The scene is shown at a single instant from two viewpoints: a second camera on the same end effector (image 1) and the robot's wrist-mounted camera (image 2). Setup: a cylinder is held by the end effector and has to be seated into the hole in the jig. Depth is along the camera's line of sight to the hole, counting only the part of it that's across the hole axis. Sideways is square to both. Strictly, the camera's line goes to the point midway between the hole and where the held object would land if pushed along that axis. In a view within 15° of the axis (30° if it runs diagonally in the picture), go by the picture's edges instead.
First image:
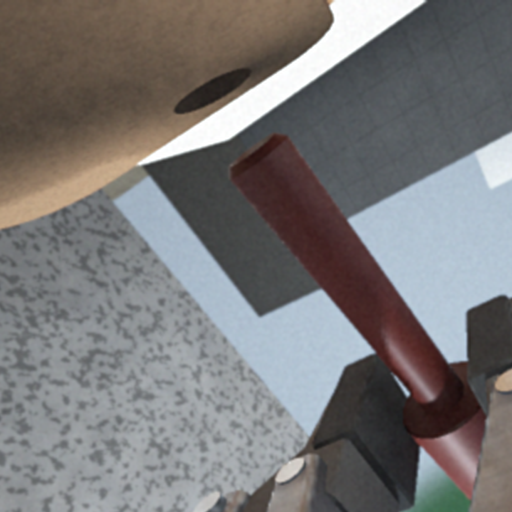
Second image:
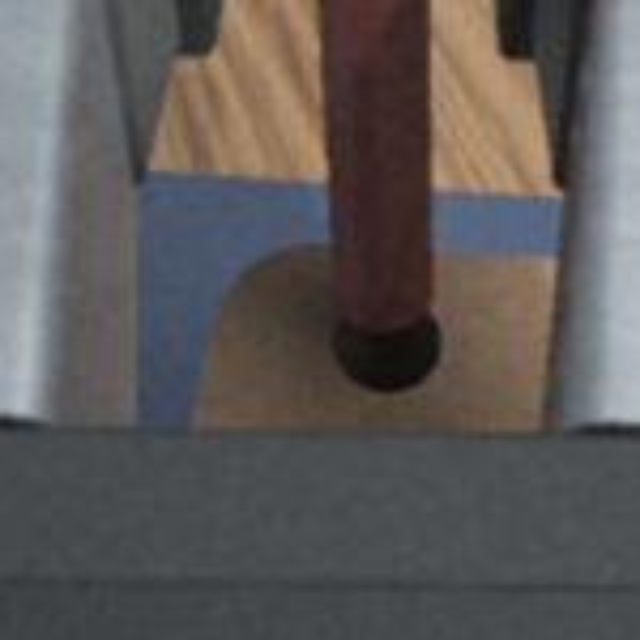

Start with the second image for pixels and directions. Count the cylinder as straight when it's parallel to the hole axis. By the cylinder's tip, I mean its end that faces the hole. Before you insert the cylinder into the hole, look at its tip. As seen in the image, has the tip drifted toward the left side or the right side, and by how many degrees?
The right side, 2 degrees

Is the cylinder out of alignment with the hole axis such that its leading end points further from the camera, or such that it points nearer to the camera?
nearer

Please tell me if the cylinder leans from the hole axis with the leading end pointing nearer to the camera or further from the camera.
nearer
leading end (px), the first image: (252, 149)
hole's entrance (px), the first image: (213, 91)
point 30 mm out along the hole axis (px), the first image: (354, 310)
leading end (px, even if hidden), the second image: (384, 300)
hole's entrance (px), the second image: (387, 341)
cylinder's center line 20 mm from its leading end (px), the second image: (377, 113)
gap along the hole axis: 6.7 mm
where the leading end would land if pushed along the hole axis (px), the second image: (383, 345)
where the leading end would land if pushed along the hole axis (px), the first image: (214, 90)

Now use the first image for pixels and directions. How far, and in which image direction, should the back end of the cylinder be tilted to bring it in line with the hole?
6° to the left

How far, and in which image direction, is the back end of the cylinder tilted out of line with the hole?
6° to the right
